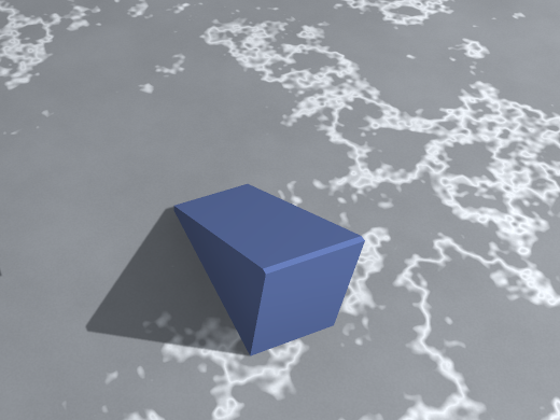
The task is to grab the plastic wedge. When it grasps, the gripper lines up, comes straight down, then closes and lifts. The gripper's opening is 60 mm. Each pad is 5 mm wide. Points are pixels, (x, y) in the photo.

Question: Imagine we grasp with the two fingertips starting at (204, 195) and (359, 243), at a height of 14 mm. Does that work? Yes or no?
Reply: No
